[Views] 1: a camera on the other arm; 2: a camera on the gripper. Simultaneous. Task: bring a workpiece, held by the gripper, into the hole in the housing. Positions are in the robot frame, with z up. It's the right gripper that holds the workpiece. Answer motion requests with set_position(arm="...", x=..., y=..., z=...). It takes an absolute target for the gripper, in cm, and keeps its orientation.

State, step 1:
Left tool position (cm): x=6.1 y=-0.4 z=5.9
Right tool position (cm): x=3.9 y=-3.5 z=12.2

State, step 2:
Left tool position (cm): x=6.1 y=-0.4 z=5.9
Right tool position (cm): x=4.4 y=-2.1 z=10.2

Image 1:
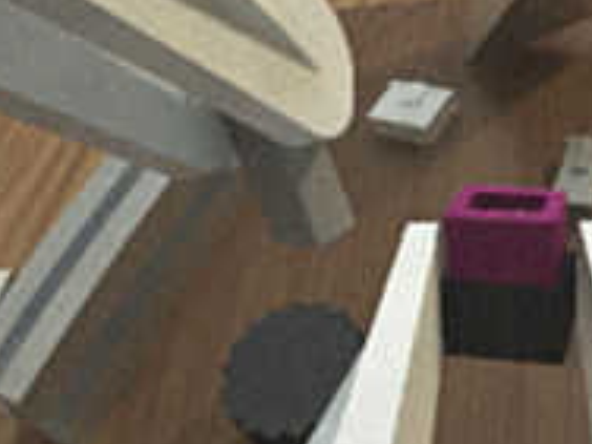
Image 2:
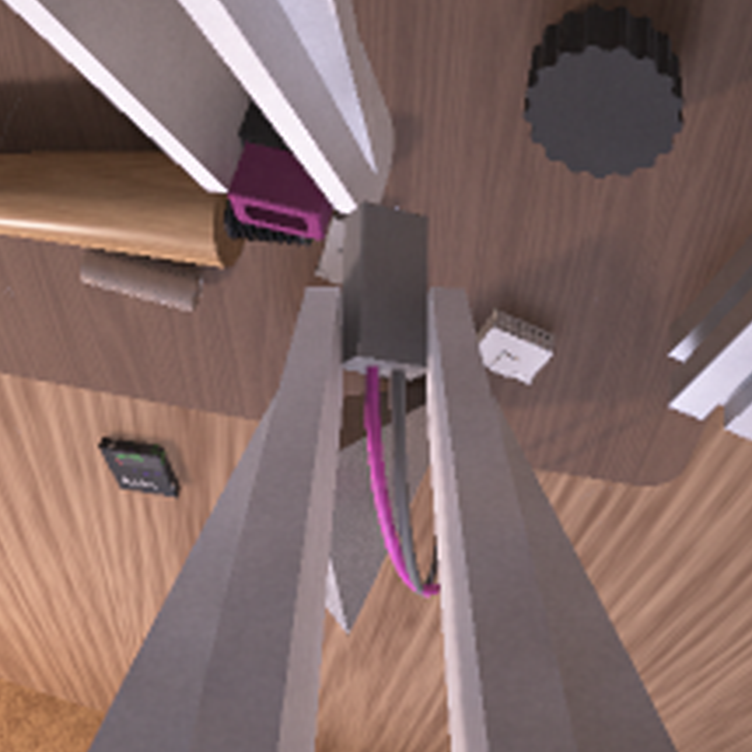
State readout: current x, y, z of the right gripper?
x=4.4 y=-2.1 z=10.2
